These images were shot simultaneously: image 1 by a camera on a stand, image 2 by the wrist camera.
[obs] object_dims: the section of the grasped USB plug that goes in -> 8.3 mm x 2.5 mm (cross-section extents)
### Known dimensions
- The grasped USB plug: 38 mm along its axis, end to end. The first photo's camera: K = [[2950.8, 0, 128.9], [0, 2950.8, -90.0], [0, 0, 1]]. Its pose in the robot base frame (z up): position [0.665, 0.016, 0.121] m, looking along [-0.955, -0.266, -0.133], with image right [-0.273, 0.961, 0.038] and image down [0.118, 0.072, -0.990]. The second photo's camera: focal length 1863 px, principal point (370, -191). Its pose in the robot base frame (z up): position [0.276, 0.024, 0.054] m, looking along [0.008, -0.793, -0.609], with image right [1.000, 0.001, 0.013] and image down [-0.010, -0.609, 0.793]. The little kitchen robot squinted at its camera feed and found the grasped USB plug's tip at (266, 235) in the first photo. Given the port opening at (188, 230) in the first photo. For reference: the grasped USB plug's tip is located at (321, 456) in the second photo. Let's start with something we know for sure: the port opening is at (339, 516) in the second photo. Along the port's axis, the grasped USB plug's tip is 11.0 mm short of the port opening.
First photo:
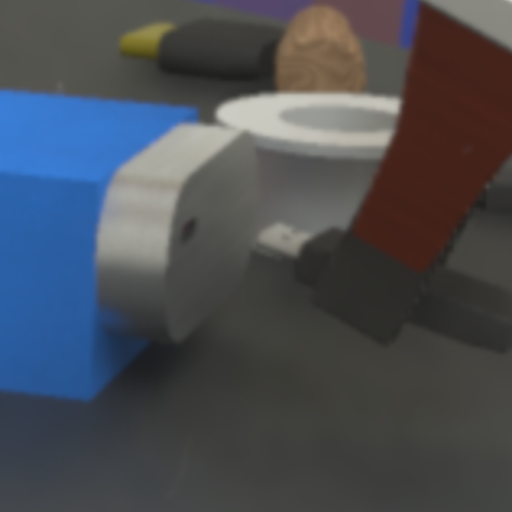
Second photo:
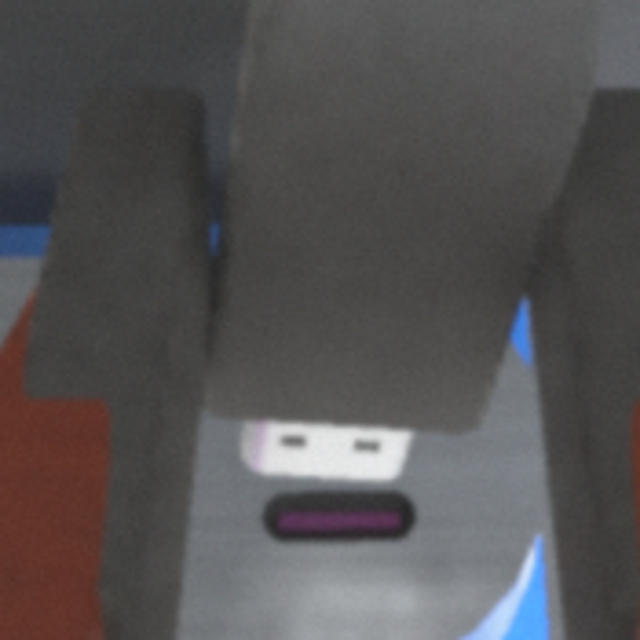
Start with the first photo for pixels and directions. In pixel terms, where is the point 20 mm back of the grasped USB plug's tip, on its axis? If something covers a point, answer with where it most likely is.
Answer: (398, 283)

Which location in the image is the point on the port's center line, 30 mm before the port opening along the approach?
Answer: (400, 252)

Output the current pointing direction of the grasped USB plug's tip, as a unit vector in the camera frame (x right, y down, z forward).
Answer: [-0.88, -0.29, 0.37]

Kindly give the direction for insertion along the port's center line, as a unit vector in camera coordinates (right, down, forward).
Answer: [-0.96, -0.07, 0.27]

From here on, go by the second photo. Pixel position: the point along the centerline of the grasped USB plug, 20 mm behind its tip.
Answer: (379, 214)

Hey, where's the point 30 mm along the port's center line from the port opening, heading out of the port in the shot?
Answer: (330, 300)

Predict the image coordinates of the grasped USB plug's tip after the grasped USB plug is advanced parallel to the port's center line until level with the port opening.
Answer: (325, 522)

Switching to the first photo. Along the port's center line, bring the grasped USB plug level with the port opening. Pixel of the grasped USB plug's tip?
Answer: (189, 227)

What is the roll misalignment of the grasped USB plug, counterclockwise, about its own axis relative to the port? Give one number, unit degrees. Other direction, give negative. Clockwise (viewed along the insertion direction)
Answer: -1

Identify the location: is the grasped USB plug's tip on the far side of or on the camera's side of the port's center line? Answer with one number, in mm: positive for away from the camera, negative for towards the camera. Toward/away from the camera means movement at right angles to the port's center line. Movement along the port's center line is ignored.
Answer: 0.6

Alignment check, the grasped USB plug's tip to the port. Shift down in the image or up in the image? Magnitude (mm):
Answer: 0.5 mm down

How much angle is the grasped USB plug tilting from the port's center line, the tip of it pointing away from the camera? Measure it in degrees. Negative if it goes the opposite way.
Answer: 5

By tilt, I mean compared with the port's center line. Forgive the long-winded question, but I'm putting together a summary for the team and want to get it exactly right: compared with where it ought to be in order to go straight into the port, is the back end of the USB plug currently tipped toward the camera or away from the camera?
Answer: Toward
